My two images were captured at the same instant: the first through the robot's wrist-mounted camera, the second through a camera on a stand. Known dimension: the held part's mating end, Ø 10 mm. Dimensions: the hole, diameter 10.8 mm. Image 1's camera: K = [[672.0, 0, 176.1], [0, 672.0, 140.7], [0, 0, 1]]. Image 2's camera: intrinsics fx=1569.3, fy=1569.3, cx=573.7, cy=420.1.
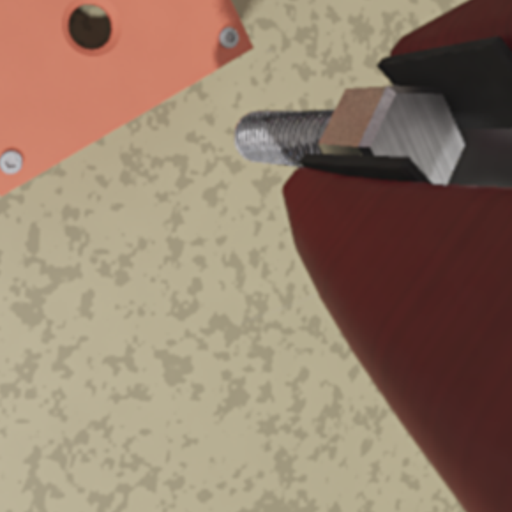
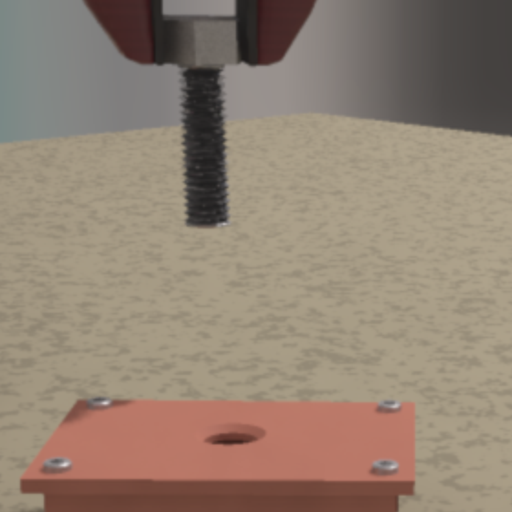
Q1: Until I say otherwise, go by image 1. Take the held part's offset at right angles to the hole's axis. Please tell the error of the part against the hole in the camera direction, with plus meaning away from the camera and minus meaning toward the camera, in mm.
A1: +16.3 mm
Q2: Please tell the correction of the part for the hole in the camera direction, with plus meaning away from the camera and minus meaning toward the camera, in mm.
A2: -16.3 mm
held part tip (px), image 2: (207, 225)
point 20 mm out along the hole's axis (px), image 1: (116, 10)
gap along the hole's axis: 36.0 mm
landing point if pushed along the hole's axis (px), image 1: (185, 135)
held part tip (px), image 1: (255, 136)
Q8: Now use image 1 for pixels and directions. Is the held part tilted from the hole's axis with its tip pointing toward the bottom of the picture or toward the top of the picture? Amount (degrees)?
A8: up, 1.8°
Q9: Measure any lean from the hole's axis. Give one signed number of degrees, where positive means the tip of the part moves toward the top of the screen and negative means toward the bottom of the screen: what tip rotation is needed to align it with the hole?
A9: -1.8
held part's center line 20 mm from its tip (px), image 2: (203, 130)
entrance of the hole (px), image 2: (230, 433)
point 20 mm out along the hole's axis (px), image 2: (228, 336)
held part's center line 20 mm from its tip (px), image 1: (316, 139)
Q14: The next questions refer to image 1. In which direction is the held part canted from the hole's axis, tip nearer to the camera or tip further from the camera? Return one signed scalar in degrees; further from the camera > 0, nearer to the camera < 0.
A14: -1.5
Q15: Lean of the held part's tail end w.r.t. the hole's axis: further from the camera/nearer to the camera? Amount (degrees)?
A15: further, 1.5°
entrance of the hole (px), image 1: (92, 25)
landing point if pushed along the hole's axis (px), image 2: (212, 387)
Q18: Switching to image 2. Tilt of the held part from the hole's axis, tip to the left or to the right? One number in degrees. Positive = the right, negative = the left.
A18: 0.7
